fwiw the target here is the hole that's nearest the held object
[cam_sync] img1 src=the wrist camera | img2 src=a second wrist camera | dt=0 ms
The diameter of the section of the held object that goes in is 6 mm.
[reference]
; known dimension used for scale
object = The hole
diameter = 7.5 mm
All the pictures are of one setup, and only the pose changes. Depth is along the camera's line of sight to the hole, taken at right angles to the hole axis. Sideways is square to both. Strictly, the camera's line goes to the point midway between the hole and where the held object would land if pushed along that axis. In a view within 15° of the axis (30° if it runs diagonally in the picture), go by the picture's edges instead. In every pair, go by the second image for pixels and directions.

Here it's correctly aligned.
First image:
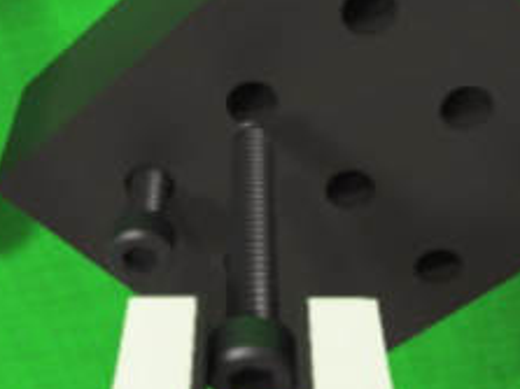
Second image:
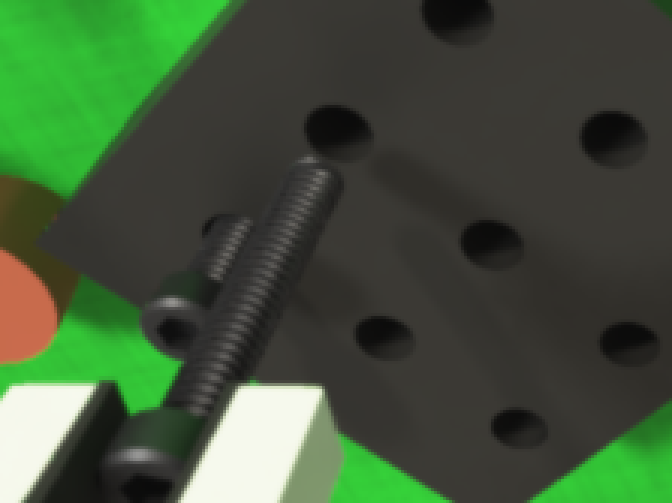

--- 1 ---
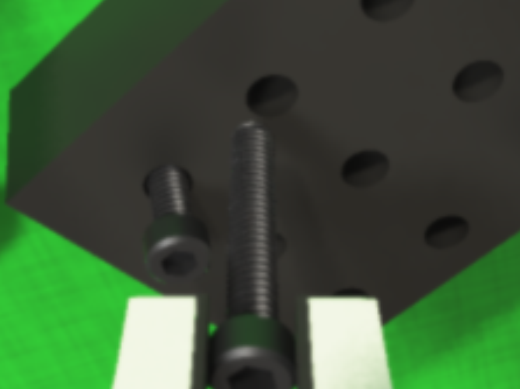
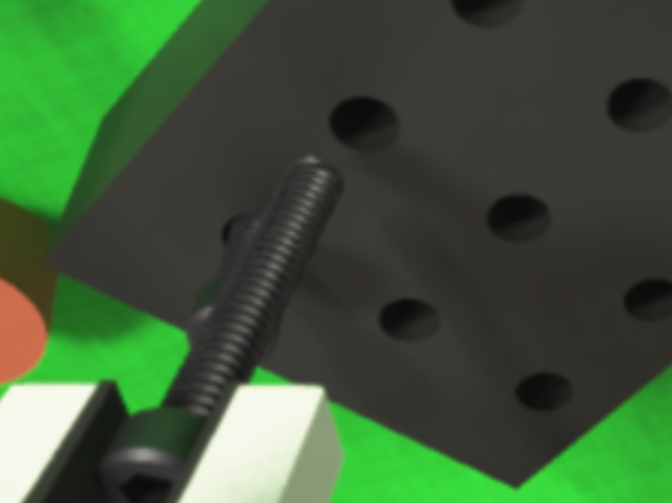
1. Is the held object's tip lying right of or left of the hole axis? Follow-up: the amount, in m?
0.004 m left

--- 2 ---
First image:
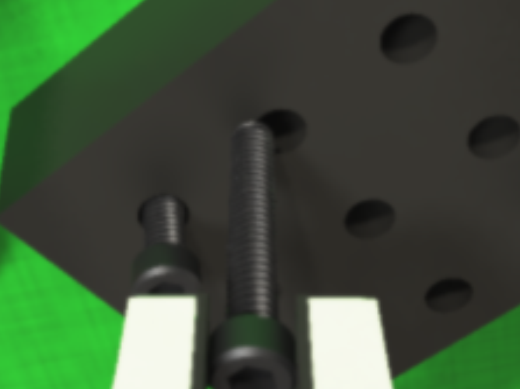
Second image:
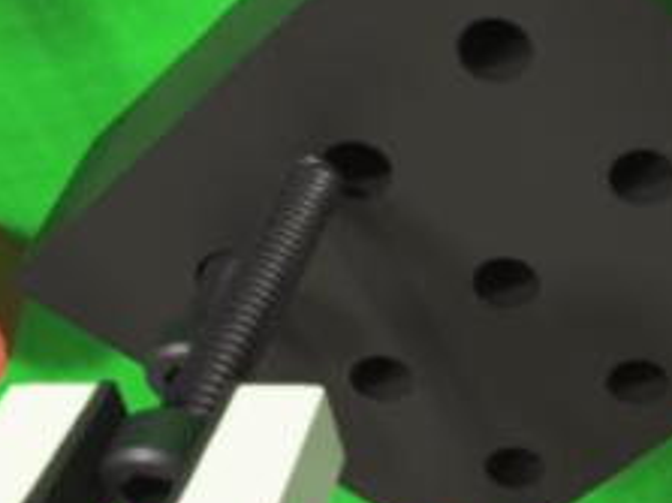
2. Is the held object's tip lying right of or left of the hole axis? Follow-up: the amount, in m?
0.004 m left

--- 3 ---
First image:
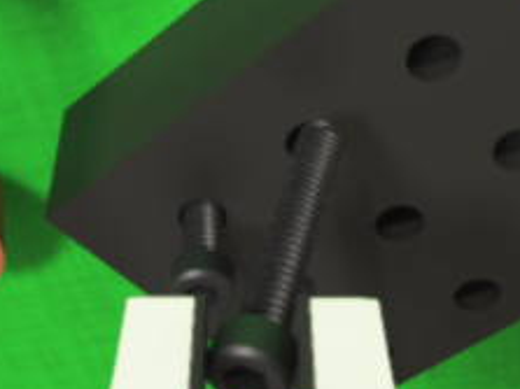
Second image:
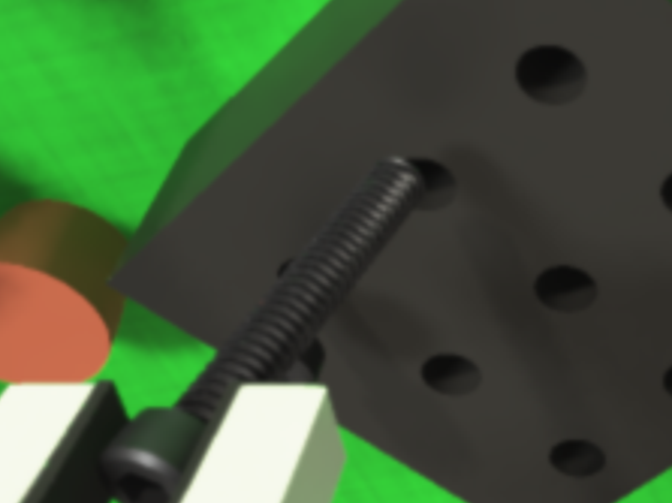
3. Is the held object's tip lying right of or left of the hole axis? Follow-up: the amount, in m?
0.002 m left
